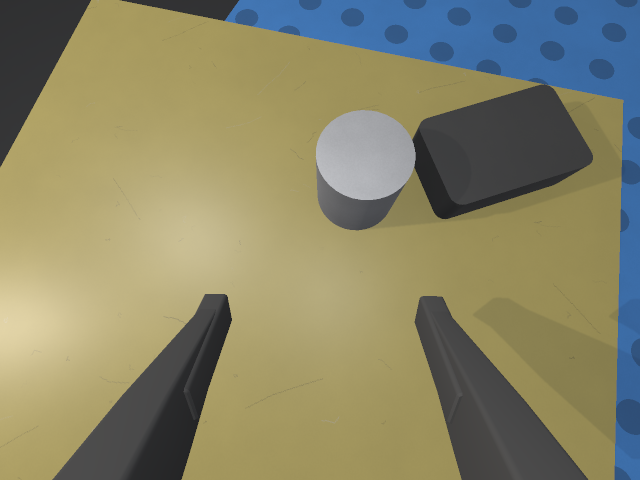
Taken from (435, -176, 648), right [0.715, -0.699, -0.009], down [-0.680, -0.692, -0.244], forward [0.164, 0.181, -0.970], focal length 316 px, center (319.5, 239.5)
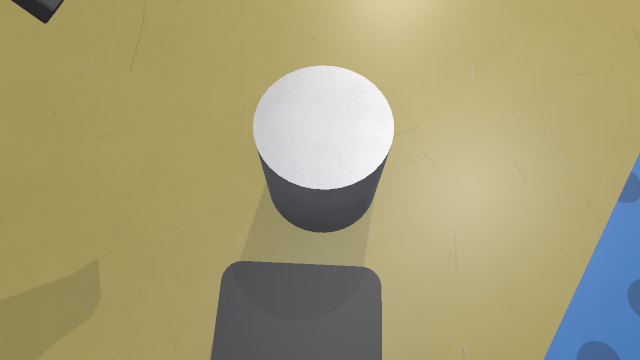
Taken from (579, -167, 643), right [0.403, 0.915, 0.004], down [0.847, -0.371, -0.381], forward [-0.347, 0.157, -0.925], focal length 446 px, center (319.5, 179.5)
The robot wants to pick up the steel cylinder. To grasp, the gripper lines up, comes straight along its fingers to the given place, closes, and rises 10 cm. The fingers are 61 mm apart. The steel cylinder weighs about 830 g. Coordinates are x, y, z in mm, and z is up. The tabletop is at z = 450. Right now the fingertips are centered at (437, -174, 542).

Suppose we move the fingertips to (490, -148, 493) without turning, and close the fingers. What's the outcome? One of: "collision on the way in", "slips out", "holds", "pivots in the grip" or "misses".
slips out
